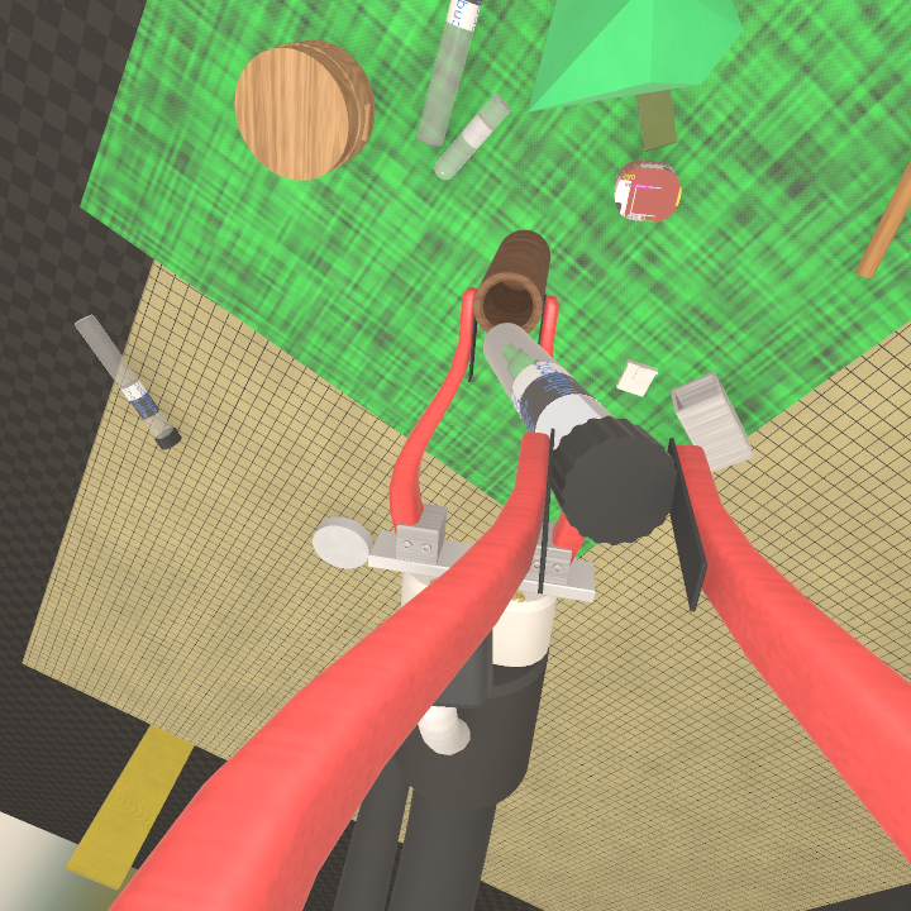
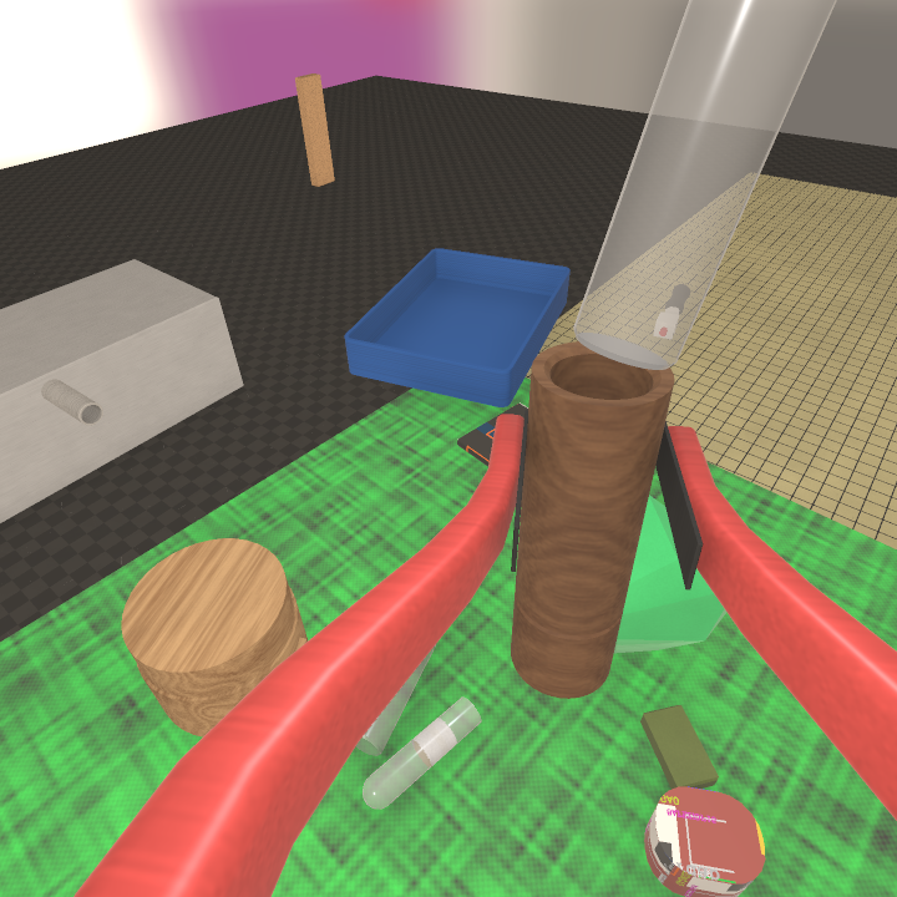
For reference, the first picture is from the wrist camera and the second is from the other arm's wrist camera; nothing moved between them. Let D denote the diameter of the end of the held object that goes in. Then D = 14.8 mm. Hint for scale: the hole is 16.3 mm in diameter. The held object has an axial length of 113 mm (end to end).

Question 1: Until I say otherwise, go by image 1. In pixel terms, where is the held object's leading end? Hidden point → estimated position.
[505, 345]
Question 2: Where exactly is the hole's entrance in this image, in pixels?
[507, 307]
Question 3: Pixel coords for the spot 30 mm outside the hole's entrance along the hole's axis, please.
[497, 338]
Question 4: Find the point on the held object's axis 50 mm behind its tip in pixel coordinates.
[537, 386]
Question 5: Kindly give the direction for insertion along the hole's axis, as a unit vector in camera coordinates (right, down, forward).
[0.17, -0.49, 0.86]
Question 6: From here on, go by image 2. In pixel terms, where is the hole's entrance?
[601, 370]
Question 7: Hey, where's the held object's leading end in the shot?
[621, 350]
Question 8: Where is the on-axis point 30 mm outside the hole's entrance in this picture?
[631, 169]
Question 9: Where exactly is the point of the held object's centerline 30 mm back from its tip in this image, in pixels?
[715, 114]
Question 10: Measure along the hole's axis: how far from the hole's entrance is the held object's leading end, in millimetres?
8.4 mm
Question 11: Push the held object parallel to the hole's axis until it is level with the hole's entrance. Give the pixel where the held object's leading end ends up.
[613, 402]
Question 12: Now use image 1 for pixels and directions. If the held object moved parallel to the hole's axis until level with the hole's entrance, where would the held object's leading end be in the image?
[508, 336]
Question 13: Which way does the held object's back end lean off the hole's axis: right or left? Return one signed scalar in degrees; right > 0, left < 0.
12
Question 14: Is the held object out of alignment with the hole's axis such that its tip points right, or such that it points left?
left
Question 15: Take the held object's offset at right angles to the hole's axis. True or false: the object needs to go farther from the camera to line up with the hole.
False
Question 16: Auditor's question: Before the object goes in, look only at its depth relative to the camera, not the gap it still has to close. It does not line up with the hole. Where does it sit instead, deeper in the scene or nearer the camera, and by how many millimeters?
Deeper in the scene, 9.5 mm
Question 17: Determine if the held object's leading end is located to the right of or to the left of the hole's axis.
right
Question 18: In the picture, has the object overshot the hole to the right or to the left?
It has overshot to the right.
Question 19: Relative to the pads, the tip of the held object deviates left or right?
left
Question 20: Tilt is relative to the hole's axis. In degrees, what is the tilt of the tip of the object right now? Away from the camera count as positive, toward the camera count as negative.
+12°
